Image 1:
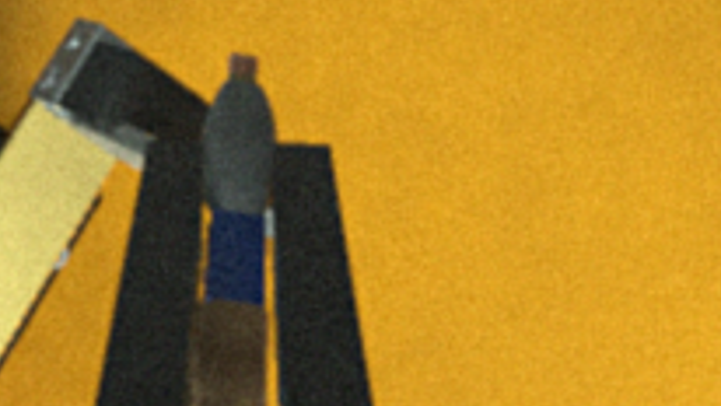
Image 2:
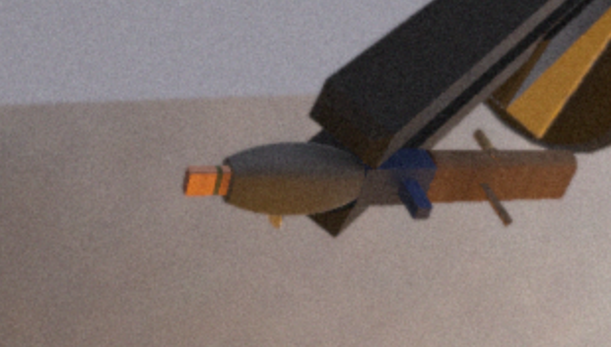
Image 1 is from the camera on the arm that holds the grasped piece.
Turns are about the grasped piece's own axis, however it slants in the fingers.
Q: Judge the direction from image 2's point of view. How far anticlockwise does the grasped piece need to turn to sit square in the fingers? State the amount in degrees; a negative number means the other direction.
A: -10
